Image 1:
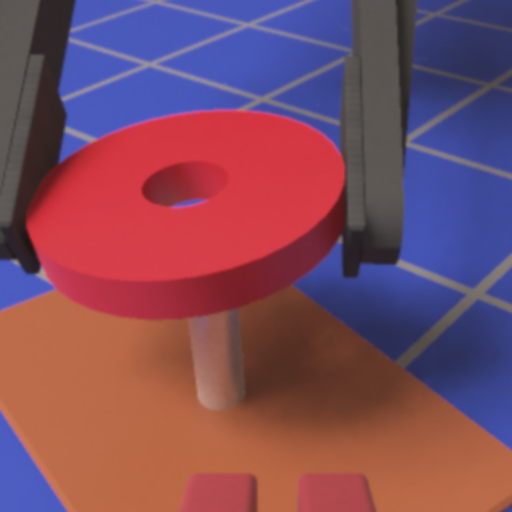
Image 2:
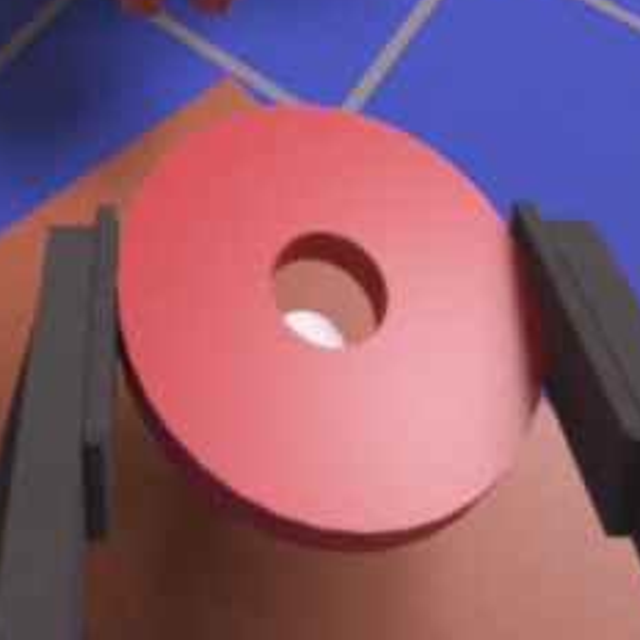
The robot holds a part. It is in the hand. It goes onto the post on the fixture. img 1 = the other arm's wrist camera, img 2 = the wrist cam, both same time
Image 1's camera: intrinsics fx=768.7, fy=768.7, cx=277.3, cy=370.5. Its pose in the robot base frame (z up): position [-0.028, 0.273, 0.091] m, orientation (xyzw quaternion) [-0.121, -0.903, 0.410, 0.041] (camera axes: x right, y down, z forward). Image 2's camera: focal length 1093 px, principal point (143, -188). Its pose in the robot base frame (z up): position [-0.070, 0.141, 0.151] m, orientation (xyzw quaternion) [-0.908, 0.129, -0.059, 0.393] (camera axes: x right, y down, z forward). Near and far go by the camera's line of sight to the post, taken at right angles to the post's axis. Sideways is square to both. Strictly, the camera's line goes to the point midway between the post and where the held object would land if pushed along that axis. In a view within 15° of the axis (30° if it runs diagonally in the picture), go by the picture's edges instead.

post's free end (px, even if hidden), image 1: (204, 229)
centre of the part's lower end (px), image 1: (193, 222)
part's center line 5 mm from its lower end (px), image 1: (186, 190)
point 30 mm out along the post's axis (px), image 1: (182, 4)
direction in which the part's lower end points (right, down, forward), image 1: [0.11, 0.72, 0.69]
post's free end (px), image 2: (306, 351)
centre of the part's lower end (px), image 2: (317, 315)
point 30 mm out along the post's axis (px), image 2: (346, 209)
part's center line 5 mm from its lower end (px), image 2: (327, 292)
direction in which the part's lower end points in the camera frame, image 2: [-0.09, 0.76, 0.65]
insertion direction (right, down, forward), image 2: [-0.01, 0.73, 0.68]
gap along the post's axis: 2.6 mm
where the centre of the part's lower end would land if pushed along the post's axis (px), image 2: (314, 325)
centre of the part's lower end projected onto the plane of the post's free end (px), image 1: (195, 238)
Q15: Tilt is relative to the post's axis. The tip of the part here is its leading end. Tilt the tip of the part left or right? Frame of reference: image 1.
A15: Left
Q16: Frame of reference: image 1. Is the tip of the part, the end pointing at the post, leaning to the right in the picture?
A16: Yes
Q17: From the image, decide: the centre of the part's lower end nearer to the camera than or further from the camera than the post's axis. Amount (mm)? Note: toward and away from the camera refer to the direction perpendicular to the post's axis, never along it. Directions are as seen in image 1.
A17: 2.3 mm nearer
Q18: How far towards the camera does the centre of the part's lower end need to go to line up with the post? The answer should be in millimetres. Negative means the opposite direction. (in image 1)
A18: -2.3
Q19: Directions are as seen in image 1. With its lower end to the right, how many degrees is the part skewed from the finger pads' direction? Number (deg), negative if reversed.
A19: 6
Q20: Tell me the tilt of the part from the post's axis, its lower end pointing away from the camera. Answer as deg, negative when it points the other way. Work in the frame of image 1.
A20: 2
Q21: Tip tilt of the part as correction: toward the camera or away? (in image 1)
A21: As correction, the tip should be tilted 2° toward the camera.
